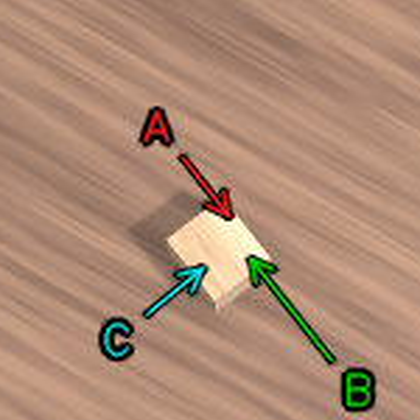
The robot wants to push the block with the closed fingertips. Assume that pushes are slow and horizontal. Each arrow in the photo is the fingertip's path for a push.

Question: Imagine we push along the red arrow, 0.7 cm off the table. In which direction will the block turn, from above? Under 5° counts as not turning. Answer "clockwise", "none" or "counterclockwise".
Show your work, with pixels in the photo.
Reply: The push goes from [182, 157] to [228, 215].
In the photo, it goes mostly down.
The center of mass is at [219, 255].
The push's line passes right of the center of mass.
Pushing down, right of the center of mass, turns it clockwise.
Answer: clockwise
